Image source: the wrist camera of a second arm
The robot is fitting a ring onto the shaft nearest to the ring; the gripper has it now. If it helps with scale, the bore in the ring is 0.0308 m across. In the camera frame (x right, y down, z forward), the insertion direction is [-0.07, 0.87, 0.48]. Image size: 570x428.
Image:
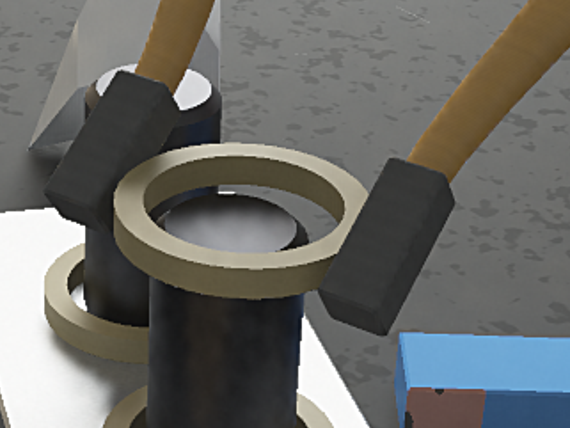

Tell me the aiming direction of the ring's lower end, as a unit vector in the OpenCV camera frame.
[-0.07, 0.87, 0.48]
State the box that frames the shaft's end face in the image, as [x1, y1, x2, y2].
[164, 193, 296, 258]
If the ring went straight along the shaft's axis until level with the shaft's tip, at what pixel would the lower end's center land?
(242, 232)
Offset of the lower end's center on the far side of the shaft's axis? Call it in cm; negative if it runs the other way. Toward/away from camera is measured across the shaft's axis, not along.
-0.22
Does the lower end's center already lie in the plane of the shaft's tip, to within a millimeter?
Yes
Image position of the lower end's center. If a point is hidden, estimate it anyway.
(242, 232)
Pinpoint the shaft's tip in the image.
(230, 225)
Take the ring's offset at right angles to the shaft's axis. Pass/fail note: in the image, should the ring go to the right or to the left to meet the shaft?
To the left
